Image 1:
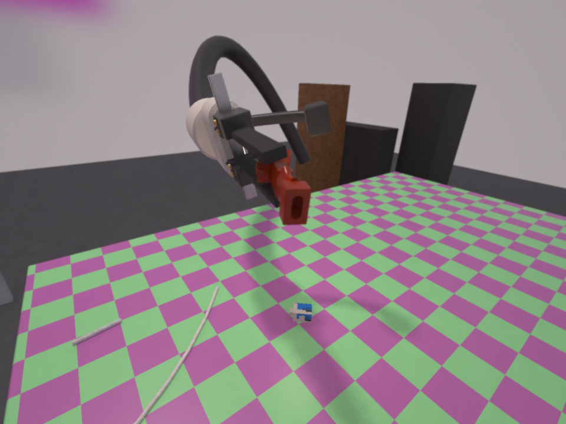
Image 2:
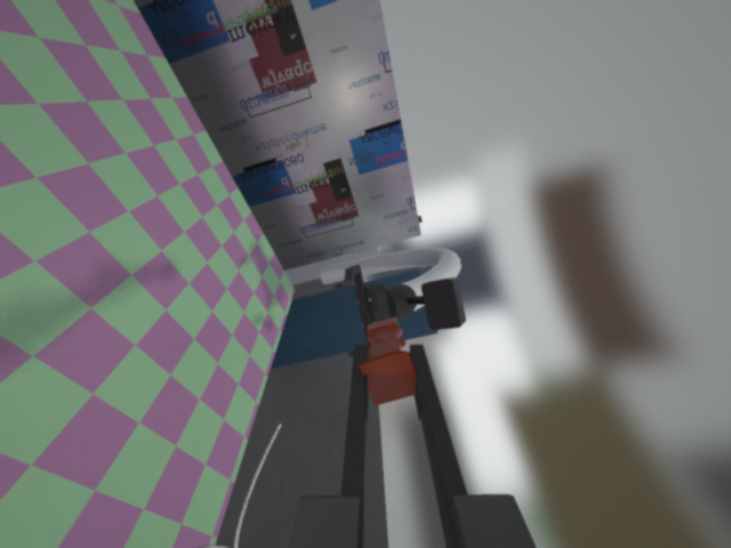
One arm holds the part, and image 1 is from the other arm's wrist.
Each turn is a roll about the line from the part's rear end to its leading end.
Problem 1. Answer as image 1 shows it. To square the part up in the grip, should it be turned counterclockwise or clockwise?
counterclockwise
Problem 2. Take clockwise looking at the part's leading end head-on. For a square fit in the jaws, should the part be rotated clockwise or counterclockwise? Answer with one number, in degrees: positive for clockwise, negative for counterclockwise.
-17
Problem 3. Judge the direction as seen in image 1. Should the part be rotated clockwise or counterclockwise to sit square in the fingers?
counterclockwise
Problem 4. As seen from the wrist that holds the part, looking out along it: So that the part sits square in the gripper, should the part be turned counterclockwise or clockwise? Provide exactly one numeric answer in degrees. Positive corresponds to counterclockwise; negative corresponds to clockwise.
-17
